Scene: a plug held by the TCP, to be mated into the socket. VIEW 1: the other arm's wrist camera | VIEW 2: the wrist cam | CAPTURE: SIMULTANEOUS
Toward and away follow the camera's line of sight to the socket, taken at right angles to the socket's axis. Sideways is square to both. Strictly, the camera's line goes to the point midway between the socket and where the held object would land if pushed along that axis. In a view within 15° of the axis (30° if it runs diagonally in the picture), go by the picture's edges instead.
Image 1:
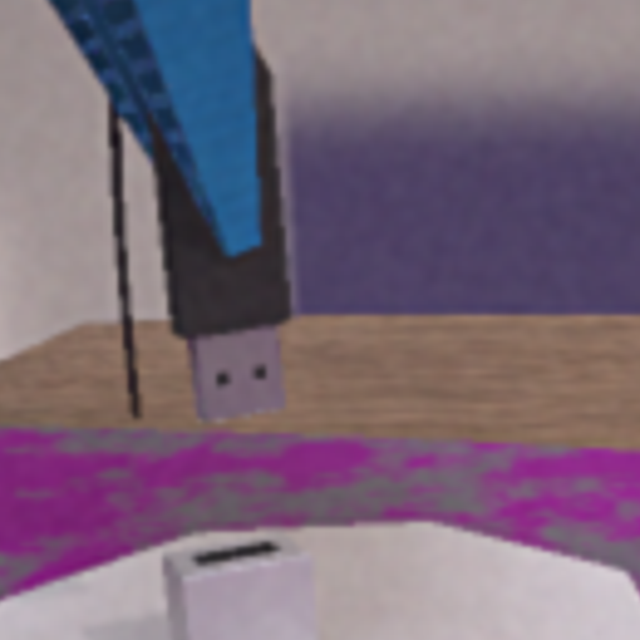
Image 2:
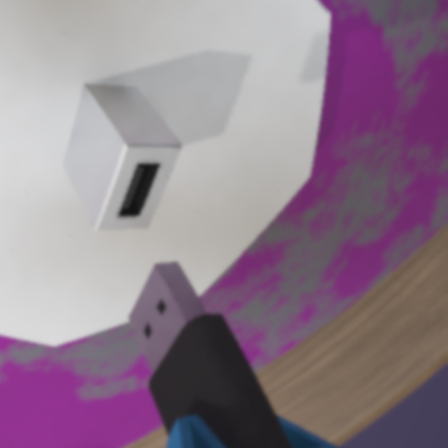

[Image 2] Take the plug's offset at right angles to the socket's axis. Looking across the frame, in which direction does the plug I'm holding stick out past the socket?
To the left.
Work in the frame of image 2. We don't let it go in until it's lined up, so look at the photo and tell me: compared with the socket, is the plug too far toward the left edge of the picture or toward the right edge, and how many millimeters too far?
Toward the left edge, 6.0 mm
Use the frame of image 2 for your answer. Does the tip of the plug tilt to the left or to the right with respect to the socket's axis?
left
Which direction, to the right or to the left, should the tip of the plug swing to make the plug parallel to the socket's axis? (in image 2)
right
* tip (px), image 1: (241, 413)
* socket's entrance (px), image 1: (235, 553)
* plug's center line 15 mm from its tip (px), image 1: (229, 307)
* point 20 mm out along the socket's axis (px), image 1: (225, 423)
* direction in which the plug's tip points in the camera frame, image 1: [0.06, 0.93, 0.36]
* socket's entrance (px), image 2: (138, 190)
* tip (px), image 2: (152, 289)
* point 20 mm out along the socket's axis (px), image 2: (184, 271)
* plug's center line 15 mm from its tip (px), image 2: (191, 368)
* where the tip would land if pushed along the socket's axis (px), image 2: (102, 192)
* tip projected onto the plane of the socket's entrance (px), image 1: (252, 568)
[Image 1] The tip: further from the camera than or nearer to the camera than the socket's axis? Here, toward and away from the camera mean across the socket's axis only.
nearer
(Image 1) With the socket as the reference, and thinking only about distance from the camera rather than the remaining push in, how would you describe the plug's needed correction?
Further from the camera
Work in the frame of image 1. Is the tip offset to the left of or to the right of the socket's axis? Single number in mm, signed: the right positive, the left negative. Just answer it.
2.4
